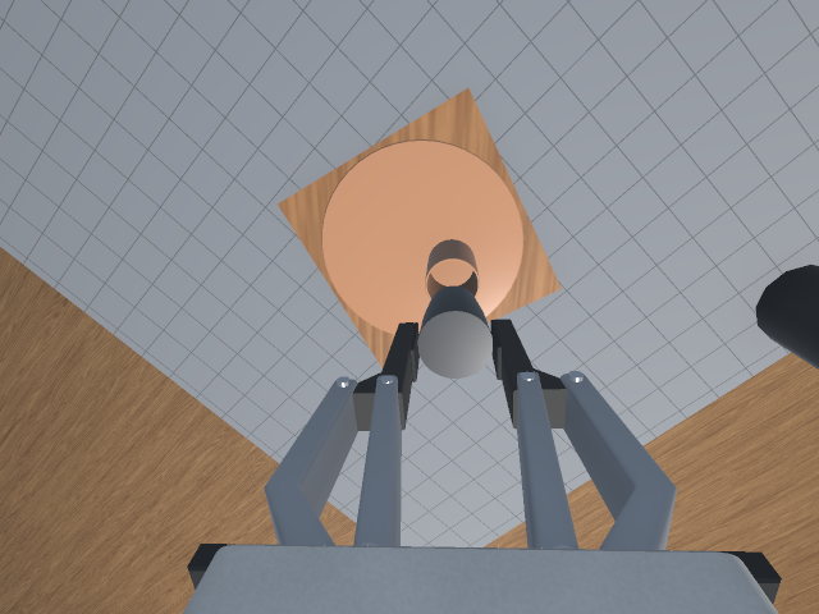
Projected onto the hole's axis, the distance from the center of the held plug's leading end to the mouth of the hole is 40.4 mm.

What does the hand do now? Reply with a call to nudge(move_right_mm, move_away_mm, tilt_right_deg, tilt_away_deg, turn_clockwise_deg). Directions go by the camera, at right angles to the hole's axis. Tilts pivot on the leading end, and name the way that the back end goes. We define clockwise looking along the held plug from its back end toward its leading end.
nudge(0.0, 0.3, 0, 0, 0)

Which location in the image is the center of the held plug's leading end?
(453, 308)

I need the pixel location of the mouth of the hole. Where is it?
(452, 285)

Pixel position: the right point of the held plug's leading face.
(477, 307)

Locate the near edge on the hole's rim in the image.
(451, 260)

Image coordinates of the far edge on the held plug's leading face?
(454, 330)

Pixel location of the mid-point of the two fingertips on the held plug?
(454, 336)

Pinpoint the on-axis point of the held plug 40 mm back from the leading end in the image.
(454, 342)

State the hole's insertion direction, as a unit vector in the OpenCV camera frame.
[0.08, -0.36, 0.93]

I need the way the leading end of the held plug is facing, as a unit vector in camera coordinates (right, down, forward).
[0.08, -0.36, 0.93]

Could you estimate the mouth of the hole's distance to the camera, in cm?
26.9 cm

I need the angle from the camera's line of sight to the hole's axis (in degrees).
18°

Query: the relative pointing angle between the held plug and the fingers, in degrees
0°

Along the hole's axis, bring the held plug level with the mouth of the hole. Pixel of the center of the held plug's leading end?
(452, 284)

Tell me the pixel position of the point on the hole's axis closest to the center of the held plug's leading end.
(453, 309)
